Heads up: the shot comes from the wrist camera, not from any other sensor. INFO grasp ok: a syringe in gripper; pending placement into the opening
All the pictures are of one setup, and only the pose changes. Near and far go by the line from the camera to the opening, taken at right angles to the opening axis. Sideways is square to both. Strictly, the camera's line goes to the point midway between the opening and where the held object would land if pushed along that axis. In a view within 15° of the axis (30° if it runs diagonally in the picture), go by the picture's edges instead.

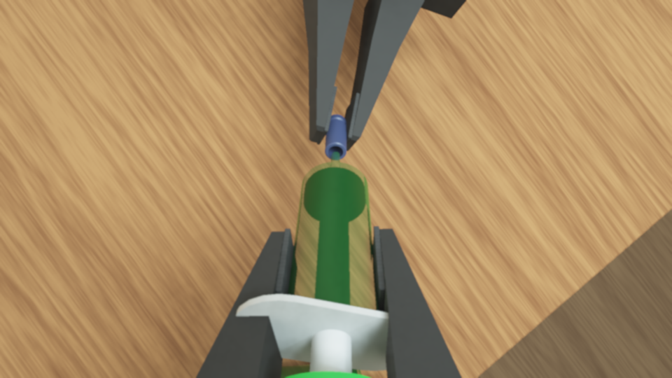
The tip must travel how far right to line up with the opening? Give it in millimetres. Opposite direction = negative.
0

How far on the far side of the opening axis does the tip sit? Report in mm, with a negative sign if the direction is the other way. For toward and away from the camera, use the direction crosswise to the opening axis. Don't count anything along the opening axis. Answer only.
0

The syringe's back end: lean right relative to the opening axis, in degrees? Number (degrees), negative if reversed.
0

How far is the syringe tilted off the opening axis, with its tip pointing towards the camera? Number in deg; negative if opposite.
0

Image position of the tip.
(335, 155)

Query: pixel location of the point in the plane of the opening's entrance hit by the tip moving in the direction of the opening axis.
(335, 152)

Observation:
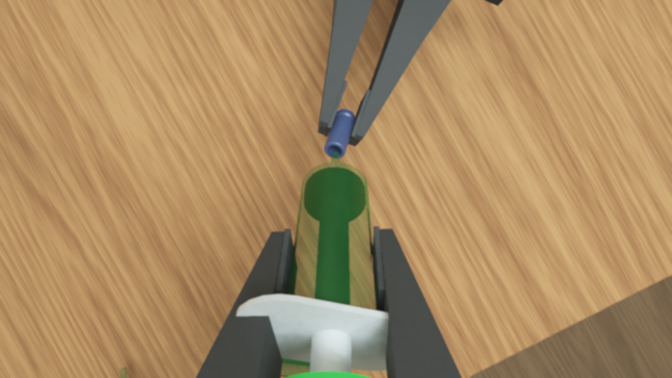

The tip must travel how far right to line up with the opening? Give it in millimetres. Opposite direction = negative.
-1

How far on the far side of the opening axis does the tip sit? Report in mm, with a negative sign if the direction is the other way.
1

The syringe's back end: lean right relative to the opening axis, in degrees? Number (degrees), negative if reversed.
9

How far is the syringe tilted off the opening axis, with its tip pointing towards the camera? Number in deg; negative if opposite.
-9

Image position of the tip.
(335, 155)

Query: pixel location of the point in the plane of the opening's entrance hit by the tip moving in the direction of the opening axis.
(336, 153)

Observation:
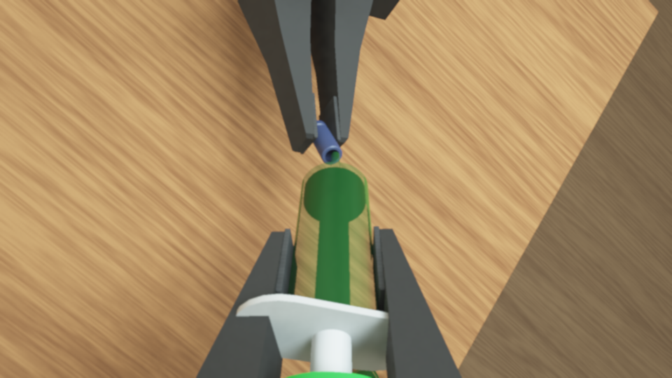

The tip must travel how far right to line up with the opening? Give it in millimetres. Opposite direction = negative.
-1

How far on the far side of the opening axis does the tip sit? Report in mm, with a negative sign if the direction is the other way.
0

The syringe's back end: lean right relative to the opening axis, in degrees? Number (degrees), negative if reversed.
-18

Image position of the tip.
(335, 155)

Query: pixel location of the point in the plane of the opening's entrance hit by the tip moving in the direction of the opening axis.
(335, 154)

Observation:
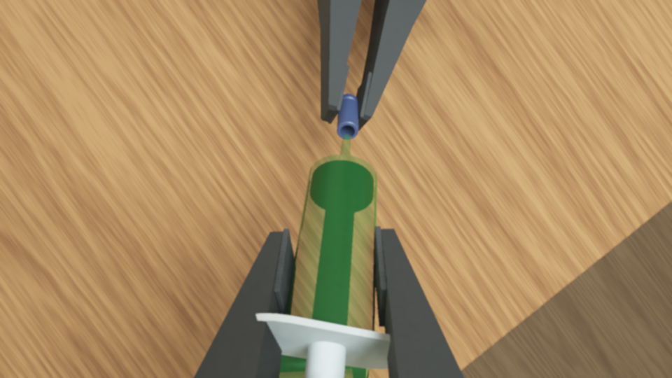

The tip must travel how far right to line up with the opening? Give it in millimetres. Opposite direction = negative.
0

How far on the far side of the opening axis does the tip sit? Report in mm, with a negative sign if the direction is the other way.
-3

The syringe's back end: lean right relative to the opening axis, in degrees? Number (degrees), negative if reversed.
-3

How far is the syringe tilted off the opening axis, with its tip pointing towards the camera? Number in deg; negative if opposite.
8

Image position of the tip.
(346, 137)

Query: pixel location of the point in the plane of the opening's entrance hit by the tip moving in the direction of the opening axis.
(346, 124)
